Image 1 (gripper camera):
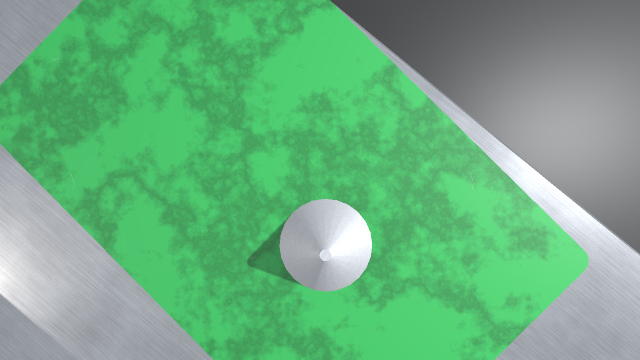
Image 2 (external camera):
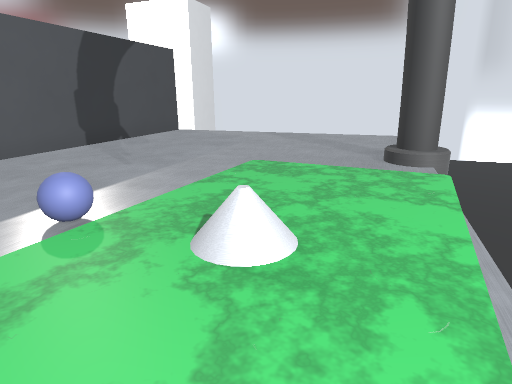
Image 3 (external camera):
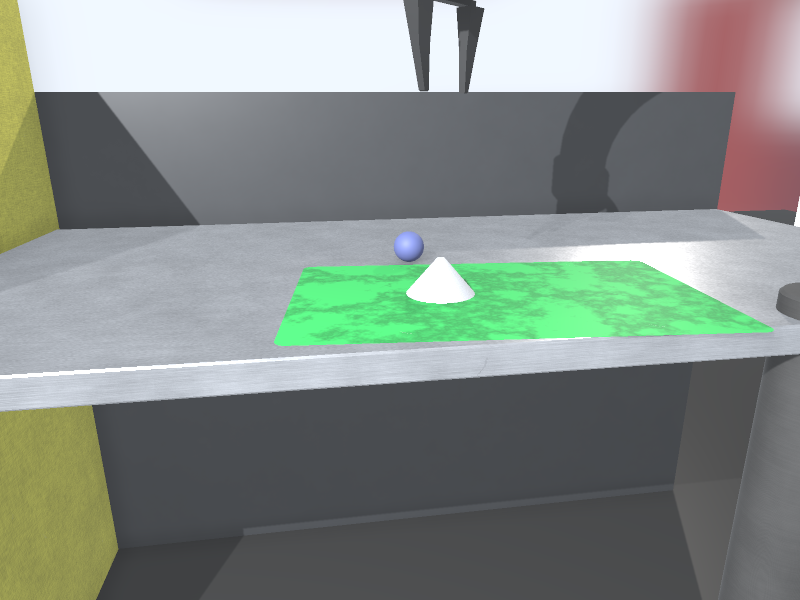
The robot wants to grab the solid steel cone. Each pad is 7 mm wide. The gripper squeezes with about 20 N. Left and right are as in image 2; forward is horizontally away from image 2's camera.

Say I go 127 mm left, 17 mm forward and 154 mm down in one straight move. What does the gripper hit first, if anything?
Nothing
